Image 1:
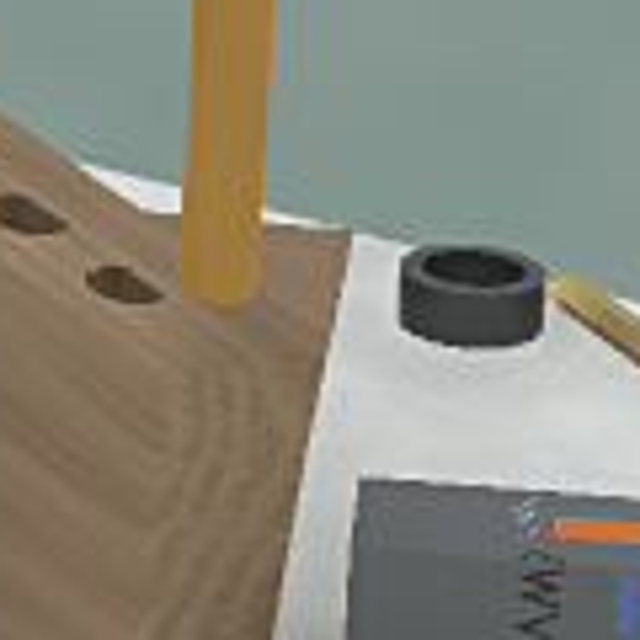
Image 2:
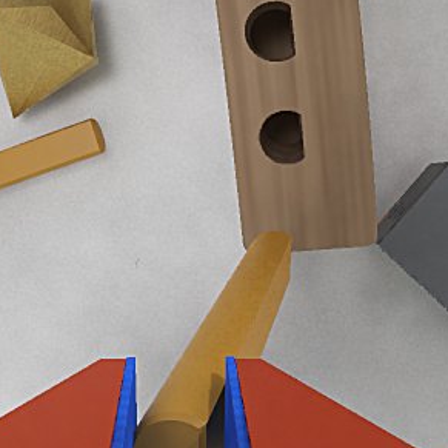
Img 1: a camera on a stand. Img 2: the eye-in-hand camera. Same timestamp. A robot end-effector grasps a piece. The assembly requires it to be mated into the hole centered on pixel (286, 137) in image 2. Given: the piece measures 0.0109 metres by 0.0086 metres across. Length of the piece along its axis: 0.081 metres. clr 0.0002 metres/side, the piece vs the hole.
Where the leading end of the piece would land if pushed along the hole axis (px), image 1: (206, 362)
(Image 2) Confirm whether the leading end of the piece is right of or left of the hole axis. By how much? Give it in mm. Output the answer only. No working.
Left, 1.6 mm
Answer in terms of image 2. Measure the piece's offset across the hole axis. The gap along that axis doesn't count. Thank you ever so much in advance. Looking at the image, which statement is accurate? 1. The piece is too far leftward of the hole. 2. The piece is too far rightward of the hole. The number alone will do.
1
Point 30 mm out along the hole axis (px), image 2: (288, 157)
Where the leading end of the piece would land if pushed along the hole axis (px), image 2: (275, 242)
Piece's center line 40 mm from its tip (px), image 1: (233, 16)
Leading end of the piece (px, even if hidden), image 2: (275, 256)
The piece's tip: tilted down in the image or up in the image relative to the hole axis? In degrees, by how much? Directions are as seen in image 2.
Up, 1 deg
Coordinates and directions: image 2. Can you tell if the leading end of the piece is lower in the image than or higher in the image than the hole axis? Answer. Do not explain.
Lower
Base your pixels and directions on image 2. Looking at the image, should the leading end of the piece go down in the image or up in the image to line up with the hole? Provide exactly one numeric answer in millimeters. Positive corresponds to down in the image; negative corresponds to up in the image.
-22.6
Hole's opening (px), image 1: (126, 283)
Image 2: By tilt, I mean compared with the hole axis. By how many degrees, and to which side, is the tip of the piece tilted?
7° to the right
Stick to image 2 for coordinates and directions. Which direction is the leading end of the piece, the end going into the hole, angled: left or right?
right
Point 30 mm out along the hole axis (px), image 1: (155, 85)
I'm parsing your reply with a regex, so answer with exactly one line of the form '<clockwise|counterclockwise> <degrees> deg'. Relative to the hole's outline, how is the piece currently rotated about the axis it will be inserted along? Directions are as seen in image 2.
clockwise 7 deg
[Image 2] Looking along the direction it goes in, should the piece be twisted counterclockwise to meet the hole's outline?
Yes.
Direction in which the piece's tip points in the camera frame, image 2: [0.23, -0.35, 0.91]
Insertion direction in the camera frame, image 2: [0.11, -0.35, 0.93]
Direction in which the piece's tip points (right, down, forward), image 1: [-0.13, 0.74, 0.65]
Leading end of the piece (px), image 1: (218, 286)
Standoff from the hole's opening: 11.5 mm
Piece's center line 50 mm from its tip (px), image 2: (230, 350)
